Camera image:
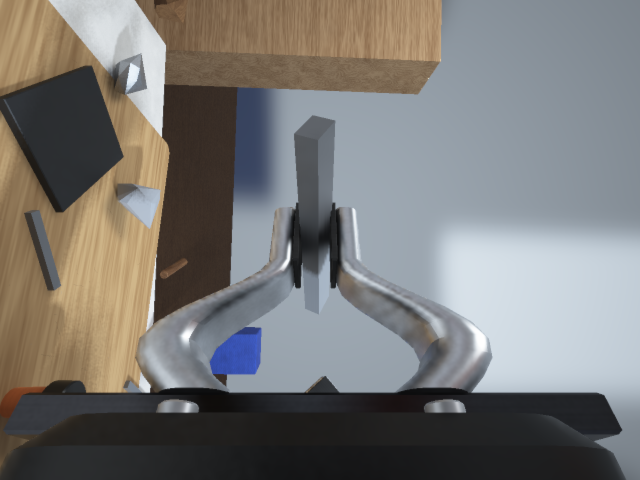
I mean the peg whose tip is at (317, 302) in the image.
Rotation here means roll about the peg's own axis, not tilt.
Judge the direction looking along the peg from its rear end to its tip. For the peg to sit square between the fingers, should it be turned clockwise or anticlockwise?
anticlockwise
